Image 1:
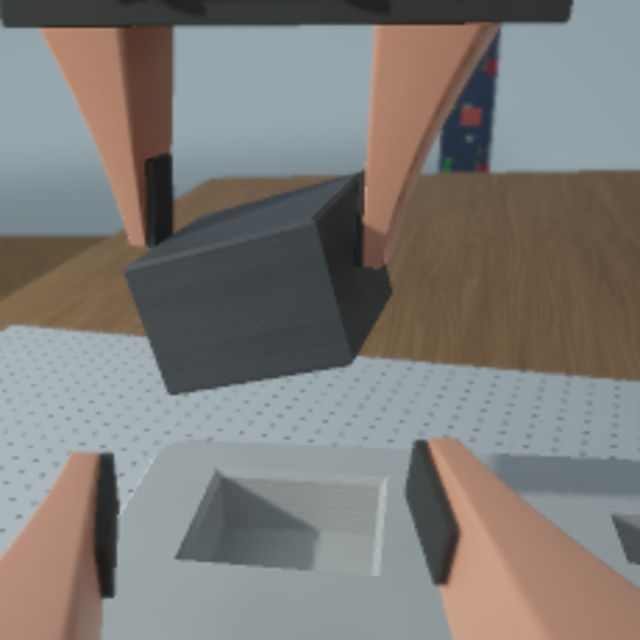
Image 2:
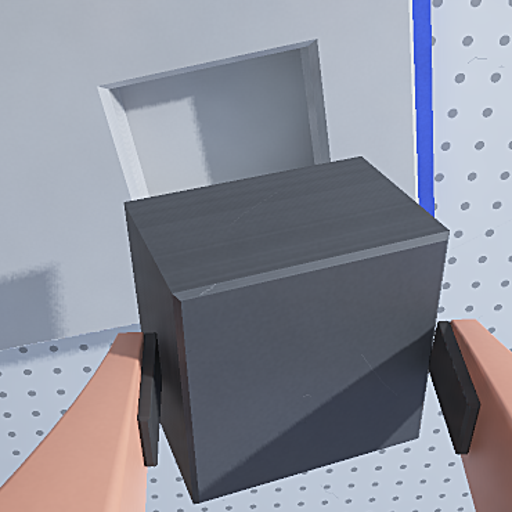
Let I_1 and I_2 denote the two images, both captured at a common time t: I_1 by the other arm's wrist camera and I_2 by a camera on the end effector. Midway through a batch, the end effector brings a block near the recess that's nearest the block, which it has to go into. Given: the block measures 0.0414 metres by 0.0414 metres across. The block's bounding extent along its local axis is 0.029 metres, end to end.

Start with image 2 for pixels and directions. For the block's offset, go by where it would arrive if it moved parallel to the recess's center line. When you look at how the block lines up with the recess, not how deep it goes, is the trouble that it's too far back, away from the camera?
Yes
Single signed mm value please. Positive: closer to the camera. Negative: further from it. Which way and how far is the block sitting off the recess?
-1.4
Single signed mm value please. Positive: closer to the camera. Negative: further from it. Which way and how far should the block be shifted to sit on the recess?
1.4
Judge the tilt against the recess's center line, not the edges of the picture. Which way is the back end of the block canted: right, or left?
It's canted right.
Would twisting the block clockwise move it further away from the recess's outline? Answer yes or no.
Yes
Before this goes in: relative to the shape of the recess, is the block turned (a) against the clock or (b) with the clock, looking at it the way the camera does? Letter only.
b
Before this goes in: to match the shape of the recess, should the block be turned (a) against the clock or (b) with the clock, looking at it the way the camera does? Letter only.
a
